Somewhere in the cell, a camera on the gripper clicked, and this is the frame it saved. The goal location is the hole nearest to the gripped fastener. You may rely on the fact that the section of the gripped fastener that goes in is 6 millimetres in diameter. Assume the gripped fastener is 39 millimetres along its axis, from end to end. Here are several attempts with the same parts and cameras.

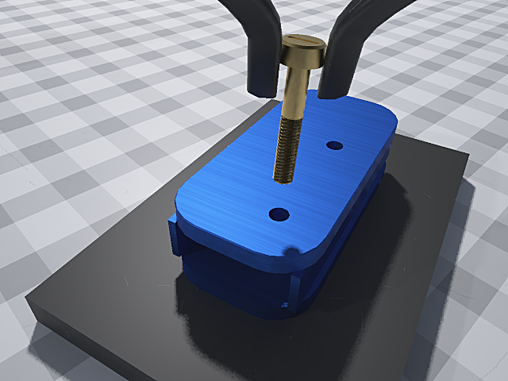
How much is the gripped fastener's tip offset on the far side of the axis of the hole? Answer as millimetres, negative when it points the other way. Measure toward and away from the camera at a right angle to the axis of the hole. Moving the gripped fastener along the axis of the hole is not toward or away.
-2.6

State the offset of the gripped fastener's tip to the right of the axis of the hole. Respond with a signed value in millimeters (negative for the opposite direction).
0.2

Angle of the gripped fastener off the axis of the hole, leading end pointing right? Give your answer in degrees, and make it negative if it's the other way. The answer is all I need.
-3.1
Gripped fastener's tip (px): (282, 179)
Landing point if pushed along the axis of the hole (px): (279, 219)

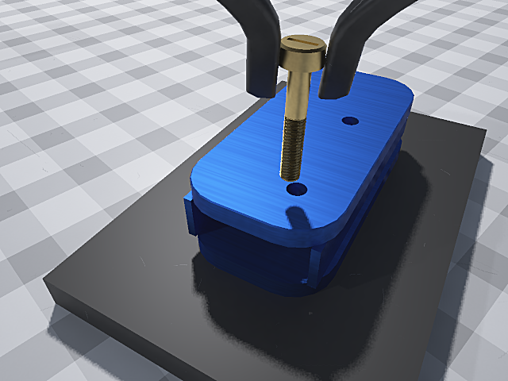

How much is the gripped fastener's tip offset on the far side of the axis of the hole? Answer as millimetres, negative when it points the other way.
-3.9

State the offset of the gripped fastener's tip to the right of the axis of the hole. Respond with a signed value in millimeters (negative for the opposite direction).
-2.4

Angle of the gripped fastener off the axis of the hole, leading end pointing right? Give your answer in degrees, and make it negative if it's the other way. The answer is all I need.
-1.6
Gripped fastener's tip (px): (289, 176)
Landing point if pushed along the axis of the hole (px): (288, 196)

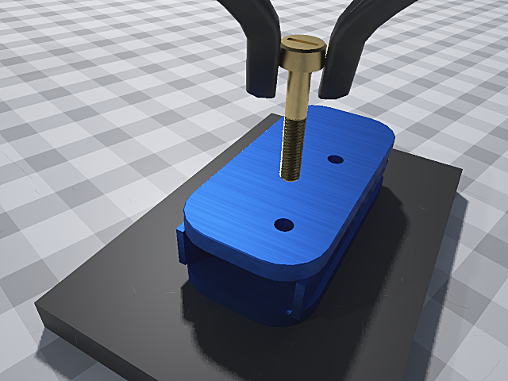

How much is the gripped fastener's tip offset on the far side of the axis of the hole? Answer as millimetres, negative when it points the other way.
-3.4

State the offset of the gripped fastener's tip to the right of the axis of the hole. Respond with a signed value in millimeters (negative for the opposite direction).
0.0

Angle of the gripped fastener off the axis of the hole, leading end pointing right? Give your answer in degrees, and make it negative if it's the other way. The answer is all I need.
1.0
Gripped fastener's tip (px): (289, 176)
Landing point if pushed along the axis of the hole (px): (283, 231)

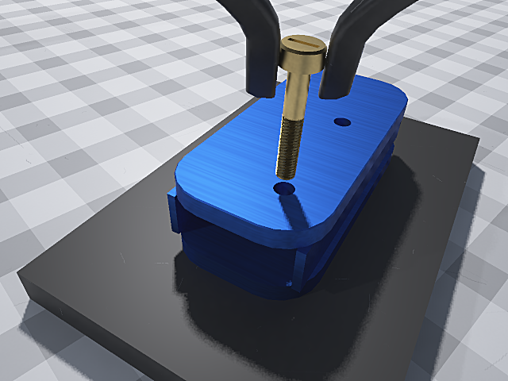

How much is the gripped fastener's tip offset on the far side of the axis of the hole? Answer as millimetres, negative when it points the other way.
0.2

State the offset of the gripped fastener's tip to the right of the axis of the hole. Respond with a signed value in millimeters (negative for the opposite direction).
-0.1

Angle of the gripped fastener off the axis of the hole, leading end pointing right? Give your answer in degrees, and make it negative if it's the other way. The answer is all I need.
-1.6
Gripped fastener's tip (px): (285, 174)
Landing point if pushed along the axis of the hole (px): (283, 188)

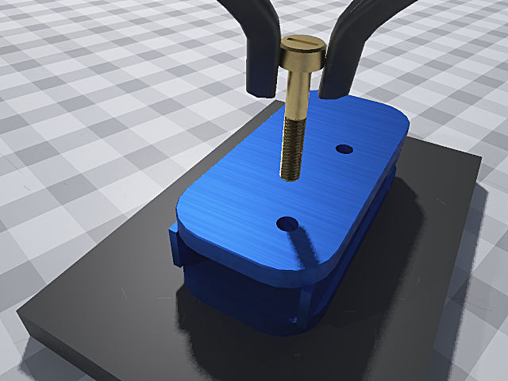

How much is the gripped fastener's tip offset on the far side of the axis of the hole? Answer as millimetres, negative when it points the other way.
7.4

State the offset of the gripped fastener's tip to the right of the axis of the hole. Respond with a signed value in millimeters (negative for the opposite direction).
-0.7

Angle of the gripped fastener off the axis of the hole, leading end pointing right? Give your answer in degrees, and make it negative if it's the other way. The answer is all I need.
0.0
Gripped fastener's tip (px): (289, 176)
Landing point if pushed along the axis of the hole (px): (286, 207)

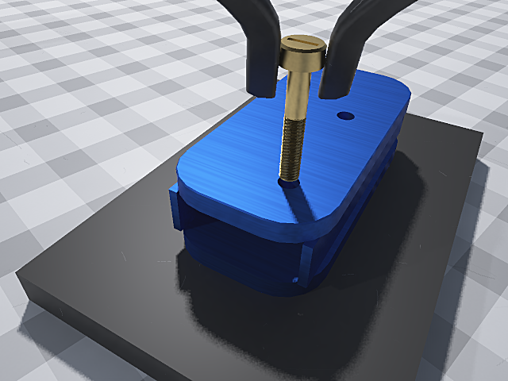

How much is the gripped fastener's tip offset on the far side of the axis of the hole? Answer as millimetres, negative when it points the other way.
0.2

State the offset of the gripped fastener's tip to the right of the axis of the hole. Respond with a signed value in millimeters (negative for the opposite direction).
-0.1

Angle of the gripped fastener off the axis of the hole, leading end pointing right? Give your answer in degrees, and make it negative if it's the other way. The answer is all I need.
-0.3
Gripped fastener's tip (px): (289, 176)
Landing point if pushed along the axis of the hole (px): (288, 181)

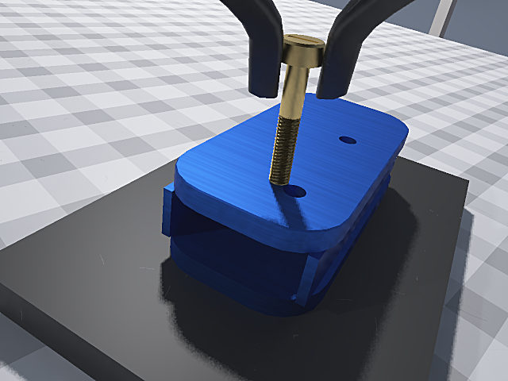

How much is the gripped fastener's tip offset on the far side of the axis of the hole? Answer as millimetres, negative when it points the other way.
3.2

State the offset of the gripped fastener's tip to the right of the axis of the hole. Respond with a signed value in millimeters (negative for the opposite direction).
-5.0

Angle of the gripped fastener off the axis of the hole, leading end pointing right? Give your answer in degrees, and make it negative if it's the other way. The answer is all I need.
2.2
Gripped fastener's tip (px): (278, 180)
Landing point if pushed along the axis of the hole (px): (278, 181)

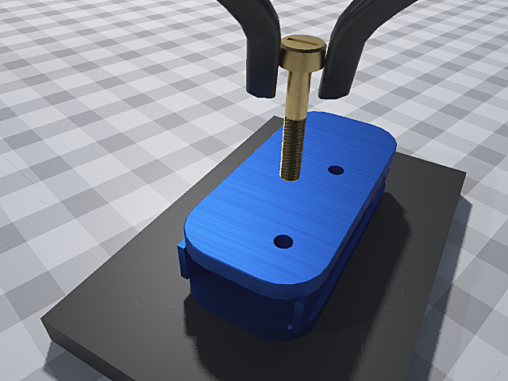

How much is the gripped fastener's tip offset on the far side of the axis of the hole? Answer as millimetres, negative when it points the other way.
0.0

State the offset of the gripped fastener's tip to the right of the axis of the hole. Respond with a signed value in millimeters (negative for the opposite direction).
0.0

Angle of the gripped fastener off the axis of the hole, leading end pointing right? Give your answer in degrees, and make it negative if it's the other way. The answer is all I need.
0.0
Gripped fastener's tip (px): (289, 176)
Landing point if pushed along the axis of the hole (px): (283, 241)
